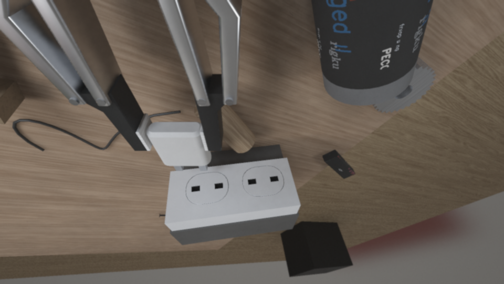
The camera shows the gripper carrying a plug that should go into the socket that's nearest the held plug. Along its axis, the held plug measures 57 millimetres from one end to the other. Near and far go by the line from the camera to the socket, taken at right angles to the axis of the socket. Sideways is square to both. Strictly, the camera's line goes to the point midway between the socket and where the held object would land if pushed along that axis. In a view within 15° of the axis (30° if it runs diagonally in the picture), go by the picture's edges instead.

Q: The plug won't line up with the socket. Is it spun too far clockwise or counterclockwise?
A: It's spun 7.9° too far clockwise.

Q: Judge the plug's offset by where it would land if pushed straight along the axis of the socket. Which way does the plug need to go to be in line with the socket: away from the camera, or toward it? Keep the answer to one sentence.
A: It needs to go toward the camera.

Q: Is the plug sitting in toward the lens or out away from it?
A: out

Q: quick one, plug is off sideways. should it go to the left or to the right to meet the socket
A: to the right

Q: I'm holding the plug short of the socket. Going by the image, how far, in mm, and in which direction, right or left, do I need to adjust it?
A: 6.7 mm, right
